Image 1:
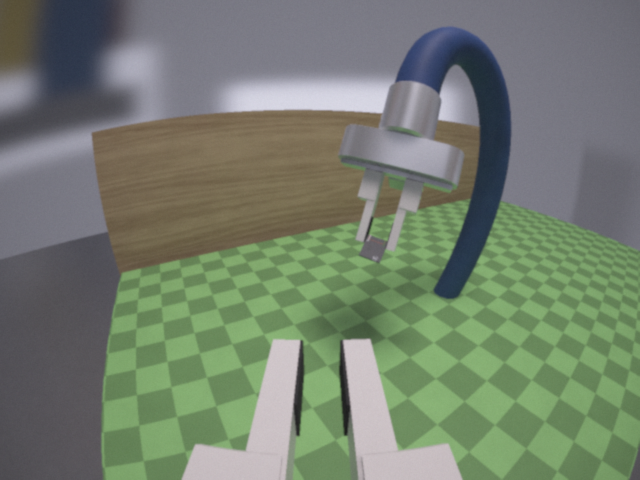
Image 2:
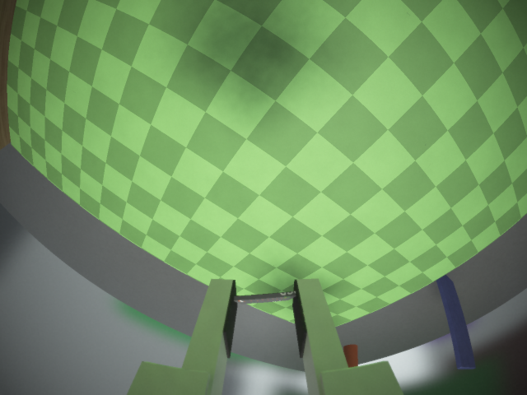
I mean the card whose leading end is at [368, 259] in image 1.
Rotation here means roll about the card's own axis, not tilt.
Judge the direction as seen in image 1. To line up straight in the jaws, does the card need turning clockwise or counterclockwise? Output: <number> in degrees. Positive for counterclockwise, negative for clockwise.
4.6
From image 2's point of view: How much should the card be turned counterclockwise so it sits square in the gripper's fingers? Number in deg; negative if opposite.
-4.6
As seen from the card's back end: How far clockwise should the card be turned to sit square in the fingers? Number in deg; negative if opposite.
4.6
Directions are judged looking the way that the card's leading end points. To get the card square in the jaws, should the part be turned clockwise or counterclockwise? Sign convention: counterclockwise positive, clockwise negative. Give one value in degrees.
-4.6
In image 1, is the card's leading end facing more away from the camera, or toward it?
toward
